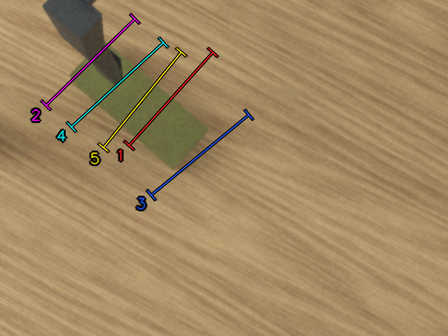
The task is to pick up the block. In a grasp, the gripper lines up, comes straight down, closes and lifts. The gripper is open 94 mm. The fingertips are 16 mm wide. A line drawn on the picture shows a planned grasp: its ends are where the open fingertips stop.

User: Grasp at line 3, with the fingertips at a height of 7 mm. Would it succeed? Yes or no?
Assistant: No
